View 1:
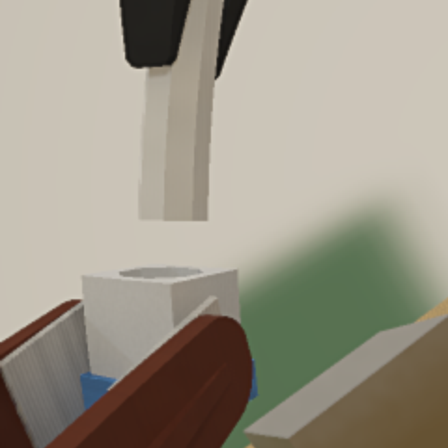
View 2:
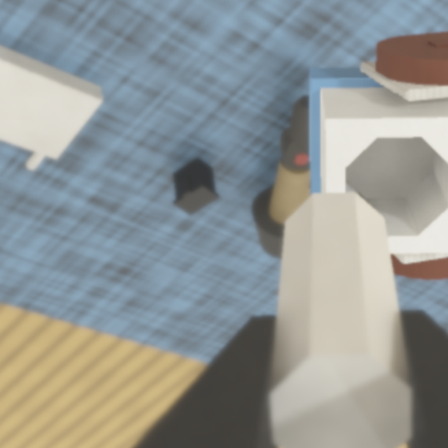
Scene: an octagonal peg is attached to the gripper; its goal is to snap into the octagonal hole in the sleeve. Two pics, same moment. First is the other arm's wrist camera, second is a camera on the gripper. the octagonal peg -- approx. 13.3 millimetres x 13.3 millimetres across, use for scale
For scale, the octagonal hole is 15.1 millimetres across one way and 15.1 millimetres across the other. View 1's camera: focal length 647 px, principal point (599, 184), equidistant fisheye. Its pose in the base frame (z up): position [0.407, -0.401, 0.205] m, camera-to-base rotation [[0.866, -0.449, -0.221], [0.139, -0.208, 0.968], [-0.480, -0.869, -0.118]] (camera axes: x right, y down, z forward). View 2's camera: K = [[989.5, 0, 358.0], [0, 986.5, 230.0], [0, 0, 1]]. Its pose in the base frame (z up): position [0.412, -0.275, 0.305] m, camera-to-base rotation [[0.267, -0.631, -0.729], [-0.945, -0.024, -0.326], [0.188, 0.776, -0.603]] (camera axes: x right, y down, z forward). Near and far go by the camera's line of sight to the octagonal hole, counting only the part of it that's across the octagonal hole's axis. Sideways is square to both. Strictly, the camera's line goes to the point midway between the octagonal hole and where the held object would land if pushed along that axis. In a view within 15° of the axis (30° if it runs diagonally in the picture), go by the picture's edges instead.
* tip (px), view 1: (172, 220)
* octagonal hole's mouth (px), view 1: (160, 272)
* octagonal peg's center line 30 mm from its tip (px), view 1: (181, 60)
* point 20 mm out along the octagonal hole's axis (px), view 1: (158, 154)
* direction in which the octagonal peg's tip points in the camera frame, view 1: [0.00, 1.00, -0.05]
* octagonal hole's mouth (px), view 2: (398, 187)
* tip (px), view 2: (335, 238)
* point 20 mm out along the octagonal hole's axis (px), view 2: (416, 243)
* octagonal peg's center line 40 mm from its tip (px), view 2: (340, 400)
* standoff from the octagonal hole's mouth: 8 mm
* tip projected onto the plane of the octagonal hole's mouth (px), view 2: (332, 215)
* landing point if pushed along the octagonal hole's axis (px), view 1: (174, 265)

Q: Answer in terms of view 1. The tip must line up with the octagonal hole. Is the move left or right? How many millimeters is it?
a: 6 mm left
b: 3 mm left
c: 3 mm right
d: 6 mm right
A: b

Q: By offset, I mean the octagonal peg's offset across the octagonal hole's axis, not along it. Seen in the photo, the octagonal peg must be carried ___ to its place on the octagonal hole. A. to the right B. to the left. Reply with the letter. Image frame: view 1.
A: B

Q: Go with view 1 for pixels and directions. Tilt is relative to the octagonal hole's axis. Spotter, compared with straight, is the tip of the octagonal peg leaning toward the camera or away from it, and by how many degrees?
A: Toward the camera, 2°

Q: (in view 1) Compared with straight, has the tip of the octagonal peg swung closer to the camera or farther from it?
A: closer

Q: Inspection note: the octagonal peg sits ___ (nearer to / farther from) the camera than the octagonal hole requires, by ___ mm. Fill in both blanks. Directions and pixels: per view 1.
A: Farther from, 10 mm

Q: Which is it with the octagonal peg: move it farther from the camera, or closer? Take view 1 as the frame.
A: Move it closer to the camera, 10 mm.

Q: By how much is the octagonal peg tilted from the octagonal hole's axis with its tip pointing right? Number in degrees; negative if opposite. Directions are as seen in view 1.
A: -1

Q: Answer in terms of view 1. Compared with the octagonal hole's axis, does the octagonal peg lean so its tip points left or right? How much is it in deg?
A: left, 1°

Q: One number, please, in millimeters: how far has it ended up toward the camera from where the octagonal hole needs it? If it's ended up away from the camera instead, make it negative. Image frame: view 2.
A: -2 mm
